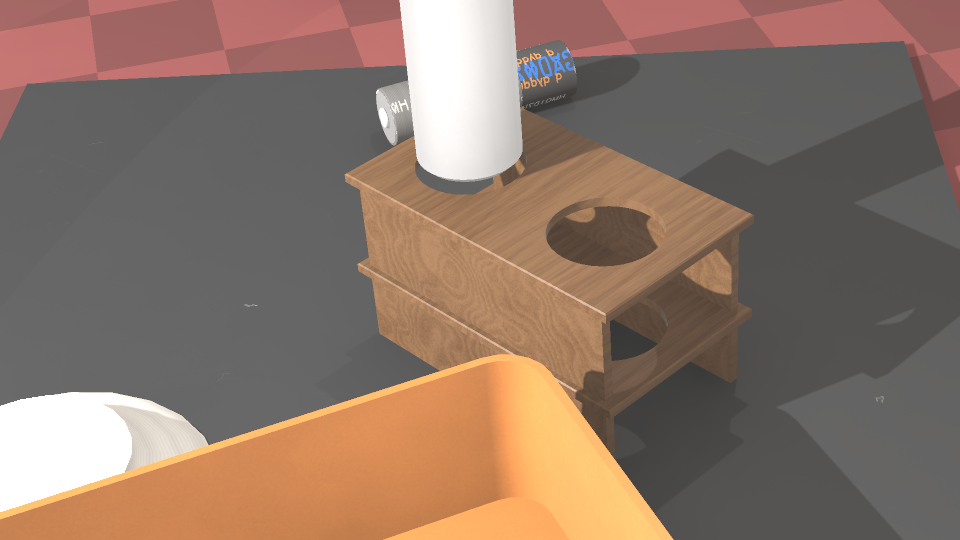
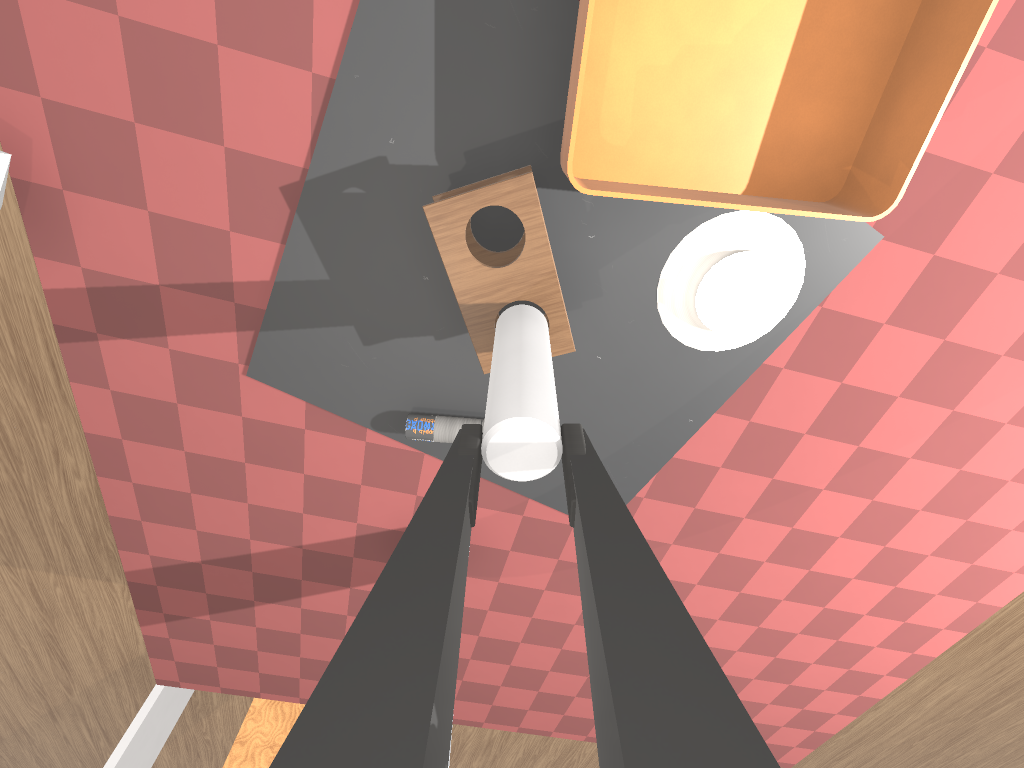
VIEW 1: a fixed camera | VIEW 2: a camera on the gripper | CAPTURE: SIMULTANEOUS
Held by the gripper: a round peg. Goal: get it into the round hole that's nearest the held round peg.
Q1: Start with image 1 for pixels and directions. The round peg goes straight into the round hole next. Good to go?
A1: Yes. It's lined up and straight, so push it straight in.
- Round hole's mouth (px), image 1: [470, 163]
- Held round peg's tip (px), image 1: [470, 156]
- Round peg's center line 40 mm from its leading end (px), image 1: [459, 32]
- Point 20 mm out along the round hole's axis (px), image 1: [465, 103]
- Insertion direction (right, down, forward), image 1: [0.08, 0.81, 0.59]
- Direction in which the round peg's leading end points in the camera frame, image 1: [0.07, 0.81, 0.58]
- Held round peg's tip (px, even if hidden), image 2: [522, 328]
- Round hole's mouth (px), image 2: [521, 326]
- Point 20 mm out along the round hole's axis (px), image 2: [522, 341]
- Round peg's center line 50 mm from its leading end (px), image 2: [521, 368]
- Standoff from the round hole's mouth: 2.3 mm
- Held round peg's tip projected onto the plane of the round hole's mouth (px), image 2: [521, 326]
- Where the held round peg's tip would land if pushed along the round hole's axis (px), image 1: [470, 163]
